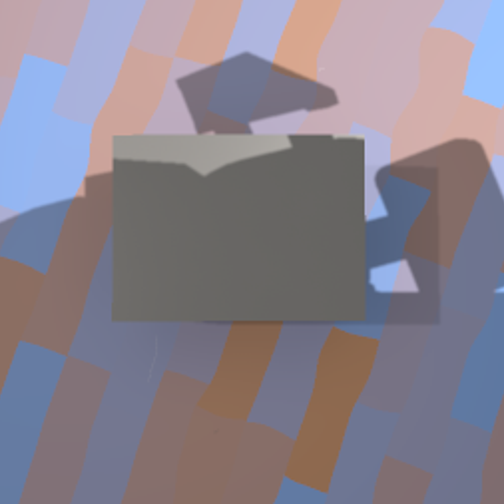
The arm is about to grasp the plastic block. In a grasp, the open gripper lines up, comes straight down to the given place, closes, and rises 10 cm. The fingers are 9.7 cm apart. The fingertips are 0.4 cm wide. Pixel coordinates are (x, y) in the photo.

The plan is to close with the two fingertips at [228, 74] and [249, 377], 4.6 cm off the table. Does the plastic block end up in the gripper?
No
